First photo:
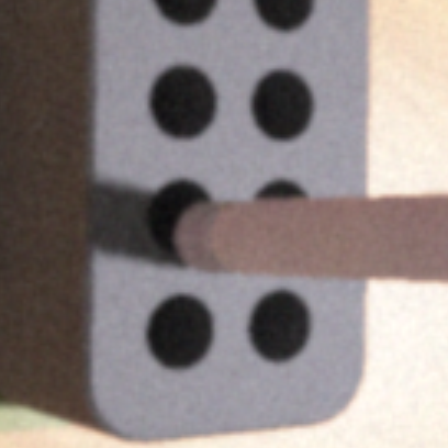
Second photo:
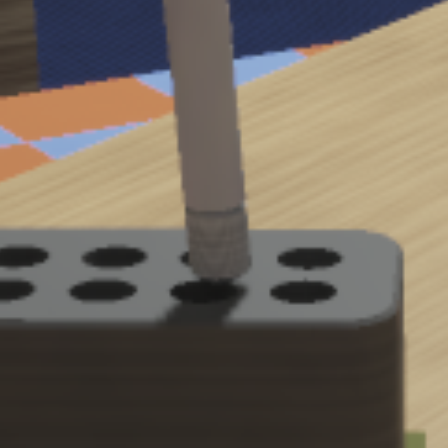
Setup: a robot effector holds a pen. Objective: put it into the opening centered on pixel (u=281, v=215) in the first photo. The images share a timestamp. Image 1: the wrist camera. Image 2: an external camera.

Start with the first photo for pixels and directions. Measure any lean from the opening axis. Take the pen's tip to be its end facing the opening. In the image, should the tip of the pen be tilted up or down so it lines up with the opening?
up
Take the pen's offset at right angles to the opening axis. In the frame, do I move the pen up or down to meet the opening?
up
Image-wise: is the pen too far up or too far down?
Too far down
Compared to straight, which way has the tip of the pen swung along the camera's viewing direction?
Away from the camera
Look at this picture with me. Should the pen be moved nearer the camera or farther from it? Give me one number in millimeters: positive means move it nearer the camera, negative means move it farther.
-11 mm
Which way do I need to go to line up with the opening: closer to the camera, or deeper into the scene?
Deeper into the scene.
